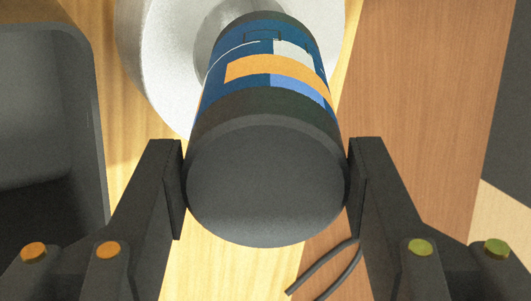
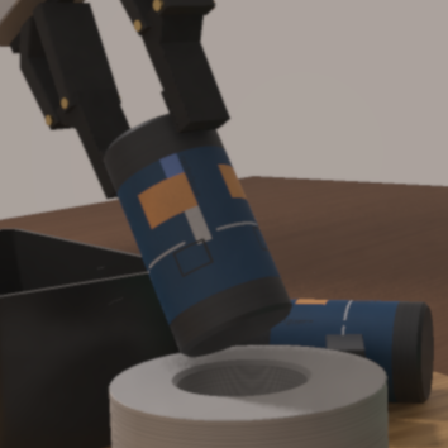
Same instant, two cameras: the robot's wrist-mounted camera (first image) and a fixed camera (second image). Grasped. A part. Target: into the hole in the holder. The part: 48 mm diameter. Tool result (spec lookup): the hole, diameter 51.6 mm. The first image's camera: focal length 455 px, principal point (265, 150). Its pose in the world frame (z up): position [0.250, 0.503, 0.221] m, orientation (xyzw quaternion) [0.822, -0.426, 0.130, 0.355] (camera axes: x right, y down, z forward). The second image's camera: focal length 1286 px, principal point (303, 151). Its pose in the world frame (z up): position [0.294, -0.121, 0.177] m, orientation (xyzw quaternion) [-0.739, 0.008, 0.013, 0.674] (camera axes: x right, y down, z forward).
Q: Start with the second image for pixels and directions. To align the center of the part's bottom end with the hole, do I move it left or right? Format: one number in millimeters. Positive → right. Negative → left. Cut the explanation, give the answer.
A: 0.6
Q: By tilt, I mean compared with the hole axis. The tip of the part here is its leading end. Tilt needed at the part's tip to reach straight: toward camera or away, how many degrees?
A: Away, 24.1°
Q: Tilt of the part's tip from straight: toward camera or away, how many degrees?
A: Toward, 24.1°
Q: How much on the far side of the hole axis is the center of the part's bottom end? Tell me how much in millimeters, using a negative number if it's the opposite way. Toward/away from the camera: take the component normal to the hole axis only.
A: 0.4
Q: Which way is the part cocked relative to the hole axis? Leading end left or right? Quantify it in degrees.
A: right, 20.4°
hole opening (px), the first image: (247, 50)
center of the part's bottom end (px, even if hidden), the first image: (265, 63)
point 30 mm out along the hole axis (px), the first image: (282, 72)
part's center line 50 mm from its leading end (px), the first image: (265, 120)
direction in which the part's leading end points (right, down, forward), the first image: [0.00, -0.56, 0.83]
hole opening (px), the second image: (242, 376)
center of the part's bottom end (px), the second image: (239, 333)
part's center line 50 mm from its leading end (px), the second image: (192, 221)
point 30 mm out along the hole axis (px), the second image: (239, 302)
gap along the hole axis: 17.3 mm
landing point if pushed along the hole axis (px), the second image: (240, 376)
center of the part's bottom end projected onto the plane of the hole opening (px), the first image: (246, 50)
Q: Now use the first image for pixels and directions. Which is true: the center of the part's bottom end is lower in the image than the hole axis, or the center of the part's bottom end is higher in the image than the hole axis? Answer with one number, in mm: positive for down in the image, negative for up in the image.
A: 0.6
